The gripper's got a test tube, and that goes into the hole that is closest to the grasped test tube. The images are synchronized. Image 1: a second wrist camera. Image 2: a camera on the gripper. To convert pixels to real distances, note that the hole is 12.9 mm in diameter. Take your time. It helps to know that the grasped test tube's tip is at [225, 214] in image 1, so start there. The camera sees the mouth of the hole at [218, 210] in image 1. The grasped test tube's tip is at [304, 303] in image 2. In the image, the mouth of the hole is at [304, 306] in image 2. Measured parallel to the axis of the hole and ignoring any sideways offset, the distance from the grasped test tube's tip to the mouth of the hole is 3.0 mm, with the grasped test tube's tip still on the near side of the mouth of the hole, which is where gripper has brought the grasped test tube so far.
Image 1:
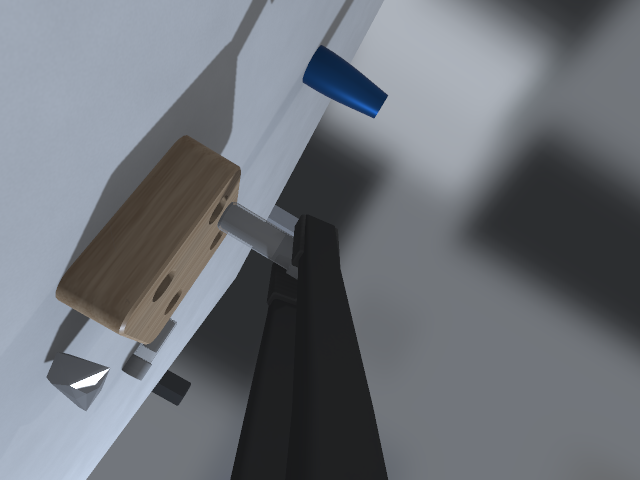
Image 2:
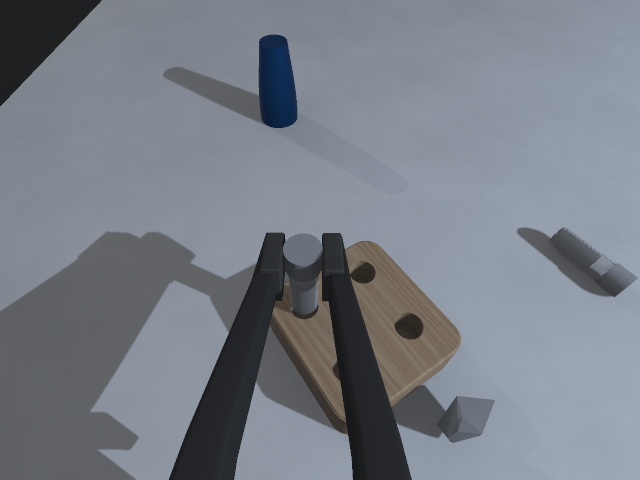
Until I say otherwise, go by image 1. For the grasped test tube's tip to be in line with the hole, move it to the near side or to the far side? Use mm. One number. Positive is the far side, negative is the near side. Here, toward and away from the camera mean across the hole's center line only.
0
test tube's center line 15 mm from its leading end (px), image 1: [259, 234]
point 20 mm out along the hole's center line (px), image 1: [264, 237]
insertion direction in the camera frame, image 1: [-0.86, -0.51, -0.05]
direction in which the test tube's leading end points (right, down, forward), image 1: [-0.85, -0.52, -0.06]
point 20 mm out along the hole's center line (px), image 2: [303, 284]
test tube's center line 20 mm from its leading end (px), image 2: [303, 280]
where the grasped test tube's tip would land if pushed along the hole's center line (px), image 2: [304, 306]
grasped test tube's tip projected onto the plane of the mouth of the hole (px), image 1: [218, 210]
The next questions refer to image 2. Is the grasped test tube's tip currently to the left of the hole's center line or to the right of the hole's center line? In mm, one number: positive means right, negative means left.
0
